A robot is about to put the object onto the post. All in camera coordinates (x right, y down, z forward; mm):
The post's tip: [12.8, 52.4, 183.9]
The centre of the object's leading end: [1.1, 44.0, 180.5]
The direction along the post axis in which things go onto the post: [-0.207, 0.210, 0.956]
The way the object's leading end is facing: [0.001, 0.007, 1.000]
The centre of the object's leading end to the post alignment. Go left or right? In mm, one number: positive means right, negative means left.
12

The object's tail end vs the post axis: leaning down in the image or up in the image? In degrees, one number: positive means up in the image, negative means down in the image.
-12

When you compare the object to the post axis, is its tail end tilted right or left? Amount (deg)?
Left, 12 degrees

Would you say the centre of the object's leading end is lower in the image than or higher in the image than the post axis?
Higher
